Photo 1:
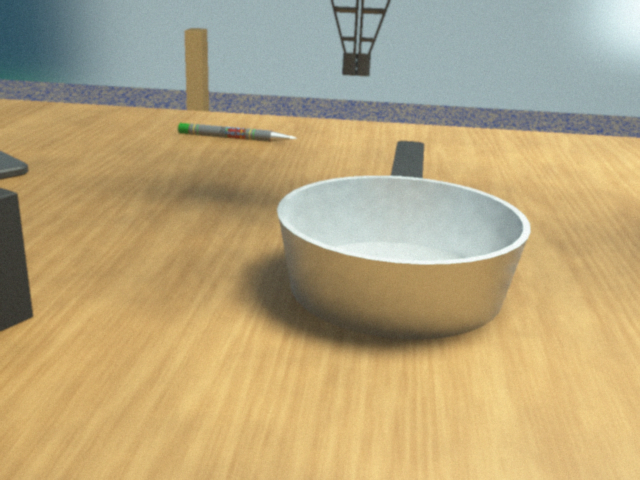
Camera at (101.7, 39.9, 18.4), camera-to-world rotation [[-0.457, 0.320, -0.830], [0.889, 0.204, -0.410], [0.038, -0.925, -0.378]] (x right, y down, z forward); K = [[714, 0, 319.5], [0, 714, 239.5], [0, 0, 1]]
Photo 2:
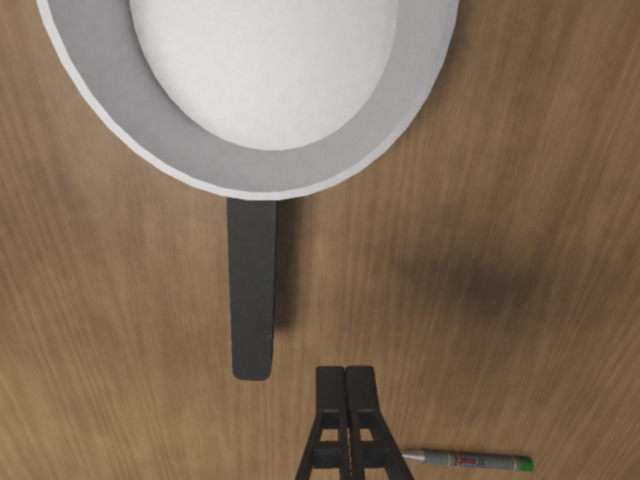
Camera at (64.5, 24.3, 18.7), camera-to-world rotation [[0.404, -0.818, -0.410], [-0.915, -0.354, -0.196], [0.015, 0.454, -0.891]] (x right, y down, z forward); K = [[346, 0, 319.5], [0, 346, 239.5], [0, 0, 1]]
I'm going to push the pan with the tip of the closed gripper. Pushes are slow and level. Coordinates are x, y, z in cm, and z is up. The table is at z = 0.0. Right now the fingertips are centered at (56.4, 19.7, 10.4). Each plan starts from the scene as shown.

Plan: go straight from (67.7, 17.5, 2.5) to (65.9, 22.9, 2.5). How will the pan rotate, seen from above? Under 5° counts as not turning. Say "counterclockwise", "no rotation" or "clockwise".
no rotation

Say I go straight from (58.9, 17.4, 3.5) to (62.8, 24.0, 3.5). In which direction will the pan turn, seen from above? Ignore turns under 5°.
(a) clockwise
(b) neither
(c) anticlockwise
b
